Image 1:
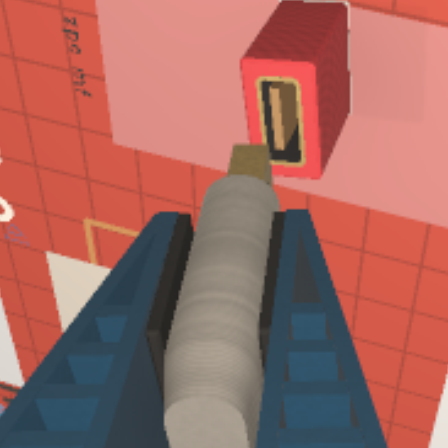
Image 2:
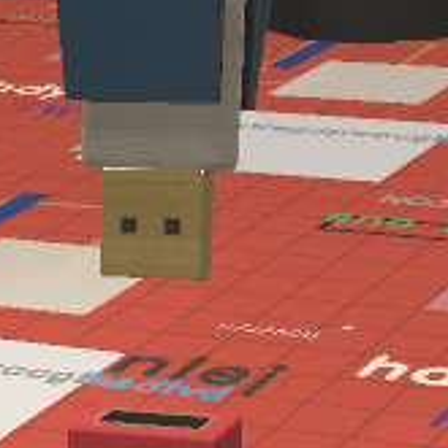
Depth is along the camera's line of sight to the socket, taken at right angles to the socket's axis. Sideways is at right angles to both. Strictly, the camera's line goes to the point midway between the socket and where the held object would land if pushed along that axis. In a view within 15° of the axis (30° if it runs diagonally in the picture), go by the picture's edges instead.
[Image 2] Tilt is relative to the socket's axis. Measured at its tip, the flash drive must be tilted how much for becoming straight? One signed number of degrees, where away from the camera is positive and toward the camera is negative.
+11.3°

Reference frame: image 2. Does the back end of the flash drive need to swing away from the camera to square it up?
No

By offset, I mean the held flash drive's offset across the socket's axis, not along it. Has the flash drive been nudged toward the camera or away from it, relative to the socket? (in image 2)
Away from it

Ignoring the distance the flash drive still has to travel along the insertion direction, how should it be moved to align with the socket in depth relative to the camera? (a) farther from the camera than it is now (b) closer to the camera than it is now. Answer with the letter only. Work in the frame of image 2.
b

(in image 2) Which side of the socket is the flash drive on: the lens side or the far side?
the far side

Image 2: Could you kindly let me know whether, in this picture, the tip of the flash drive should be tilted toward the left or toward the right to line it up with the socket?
The tip should be tilted toward the right.

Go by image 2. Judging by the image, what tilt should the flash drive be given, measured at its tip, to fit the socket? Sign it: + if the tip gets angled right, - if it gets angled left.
3.1°
